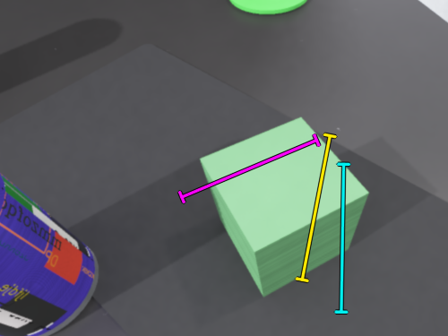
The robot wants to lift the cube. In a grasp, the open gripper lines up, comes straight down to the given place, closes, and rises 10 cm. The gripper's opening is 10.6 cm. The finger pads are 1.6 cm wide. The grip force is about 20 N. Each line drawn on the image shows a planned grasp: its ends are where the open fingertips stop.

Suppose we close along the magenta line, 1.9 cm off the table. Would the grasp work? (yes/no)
no
